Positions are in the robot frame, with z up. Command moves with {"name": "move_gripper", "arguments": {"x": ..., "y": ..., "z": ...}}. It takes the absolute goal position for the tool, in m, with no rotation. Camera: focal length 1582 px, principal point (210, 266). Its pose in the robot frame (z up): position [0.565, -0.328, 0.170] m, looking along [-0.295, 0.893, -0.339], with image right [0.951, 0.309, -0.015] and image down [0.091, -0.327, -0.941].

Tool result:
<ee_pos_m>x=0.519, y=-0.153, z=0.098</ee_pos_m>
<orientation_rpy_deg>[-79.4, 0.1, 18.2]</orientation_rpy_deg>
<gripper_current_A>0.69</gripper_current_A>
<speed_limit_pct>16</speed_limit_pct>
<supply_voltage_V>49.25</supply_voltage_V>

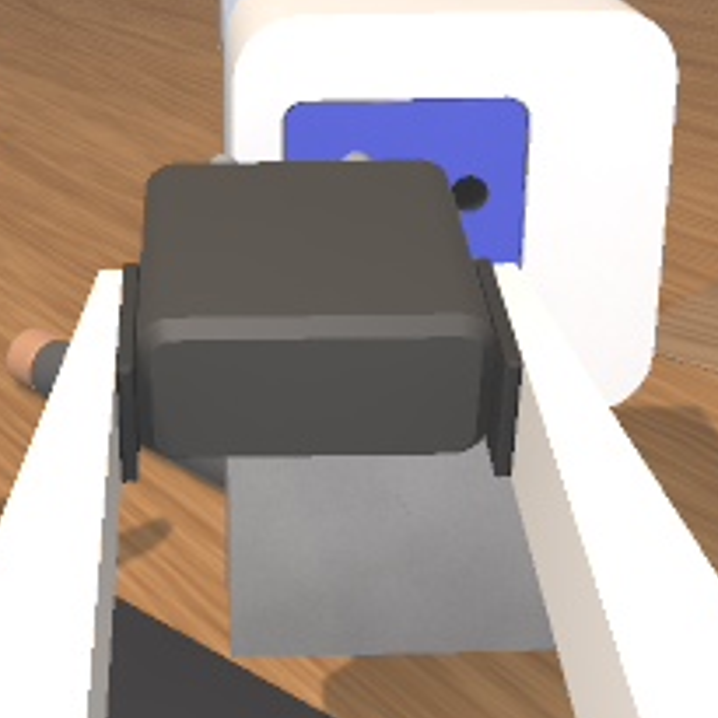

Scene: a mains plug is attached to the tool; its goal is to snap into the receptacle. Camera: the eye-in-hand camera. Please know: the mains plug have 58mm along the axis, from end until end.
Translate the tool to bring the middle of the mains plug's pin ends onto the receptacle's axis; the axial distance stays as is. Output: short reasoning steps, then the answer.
Now at x=0.519, y=-0.153, z=0.098
Move by x=0.016, y=0.006, z=-0.006
x: 0.519 + 0.016 = 0.535
y: -0.153 + 0.006 = -0.147
z: 0.098 - 0.006 = 0.092
So: {"name": "move_gripper", "arguments": {"x": 0.535, "y": -0.147, "z": 0.092}}
